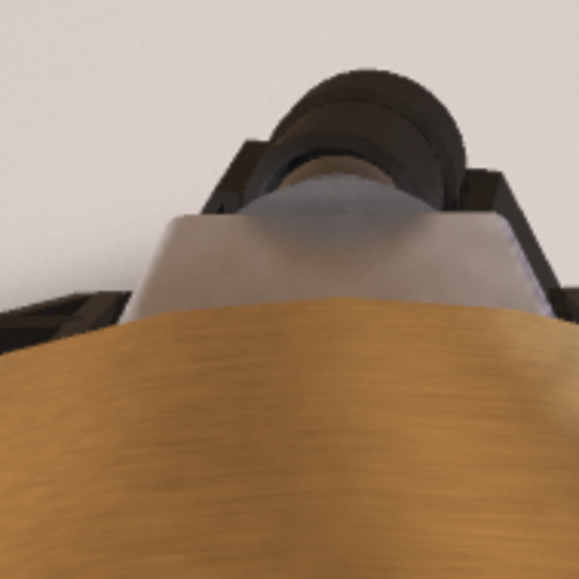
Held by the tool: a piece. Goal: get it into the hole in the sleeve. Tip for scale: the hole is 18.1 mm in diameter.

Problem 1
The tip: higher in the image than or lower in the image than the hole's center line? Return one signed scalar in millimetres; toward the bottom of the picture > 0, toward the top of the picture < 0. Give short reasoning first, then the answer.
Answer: Tip at (337,219), hole at (331,223)
Gap along the axis ≈ 3.8 mm
Pushed straight in, it lands at (344,208)
Its miss has a component of 15.2 px toward the top of the picture
Scale that way ≈ 7.96 px/mm
Offset = 15.2 / 7.96 = 1.9 mm
Answer: -1.9
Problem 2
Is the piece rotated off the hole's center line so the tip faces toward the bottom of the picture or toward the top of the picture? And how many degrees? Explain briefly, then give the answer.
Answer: Tip at (337,219)
20 mm back along its center line: (337,284)
If it were straight, that would be at (295,282)
The difference has a component of 0.1 px toward the bottom of the picture
At about 9.0 px/mm, that's 0.1 / 9.0 = 0.0 mm
Its tail end leans asin(0.0 / 20) = 0° that way
Answer: 0 deg
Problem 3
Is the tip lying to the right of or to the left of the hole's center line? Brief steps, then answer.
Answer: Tip at (337,219), hole at (331,223)
Gap along the axis ≈ 3.8 mm
Pushed straight in, it lands at (344,208)
Its miss has a component of 12.9 px right
Scale that way ≈ 8.26 px/mm
Offset = 12.9 / 8.26 = 1.6 mm
Answer: right
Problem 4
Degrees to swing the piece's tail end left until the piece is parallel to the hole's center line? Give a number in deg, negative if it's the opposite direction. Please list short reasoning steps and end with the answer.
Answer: Tip at (337,219)
20 mm back along its center line: (337,284)
If it were straight, that would be at (295,282)
The difference has a component of 41.6 px right
At about 9.49 px/mm, that's 41.6 / 9.49 = 4.4 mm
Its tail end leans asin(4.4 / 20) = 13° that way, so its tip points left
Answer: 13
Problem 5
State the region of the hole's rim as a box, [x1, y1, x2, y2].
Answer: [259, 150, 405, 293]
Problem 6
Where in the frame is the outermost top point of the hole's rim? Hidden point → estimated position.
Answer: (331,150)
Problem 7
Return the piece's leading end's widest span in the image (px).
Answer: 129 px
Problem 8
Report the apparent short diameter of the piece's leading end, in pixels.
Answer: 121 px
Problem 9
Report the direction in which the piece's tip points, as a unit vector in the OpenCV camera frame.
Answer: [0.00, -0.38, 0.93]
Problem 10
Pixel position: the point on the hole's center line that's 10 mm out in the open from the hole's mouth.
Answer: (312,252)
